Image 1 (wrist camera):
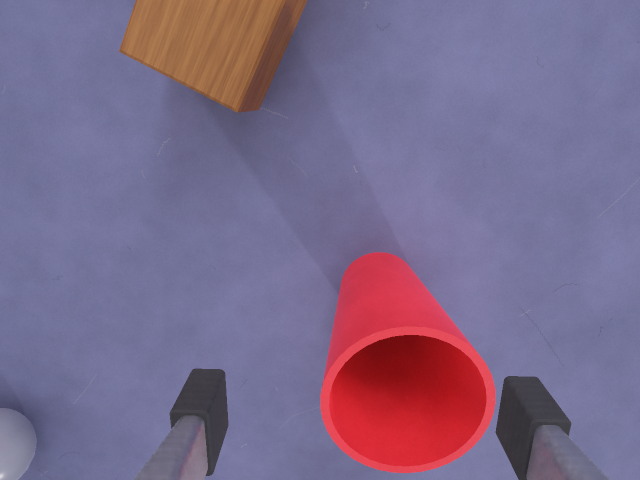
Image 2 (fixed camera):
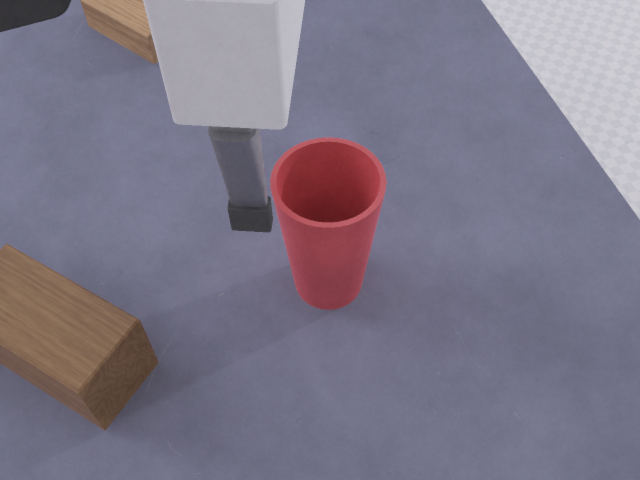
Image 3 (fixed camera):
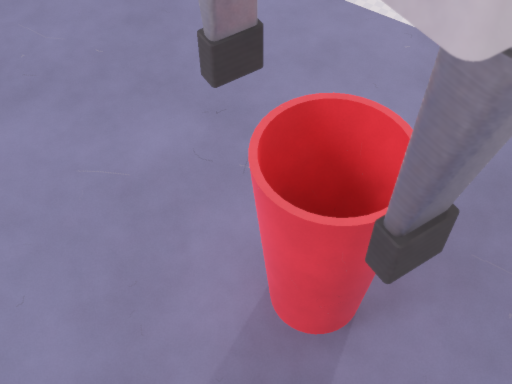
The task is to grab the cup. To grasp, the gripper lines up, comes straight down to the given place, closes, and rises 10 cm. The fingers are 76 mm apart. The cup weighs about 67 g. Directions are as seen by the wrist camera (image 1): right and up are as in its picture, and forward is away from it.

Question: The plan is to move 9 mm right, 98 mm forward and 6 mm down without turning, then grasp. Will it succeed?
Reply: No.

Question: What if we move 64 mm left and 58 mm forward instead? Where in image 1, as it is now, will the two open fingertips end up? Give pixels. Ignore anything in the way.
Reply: [102, 348] and [286, 352]

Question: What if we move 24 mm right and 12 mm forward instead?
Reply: [314, 384] and [563, 391]

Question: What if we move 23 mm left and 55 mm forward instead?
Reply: [199, 349] and [386, 354]

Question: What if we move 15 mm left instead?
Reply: [172, 397] and [443, 404]

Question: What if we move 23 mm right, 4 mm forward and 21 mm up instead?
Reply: [308, 321] and [572, 326]

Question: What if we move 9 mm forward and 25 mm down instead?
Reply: [233, 472] and [487, 479]
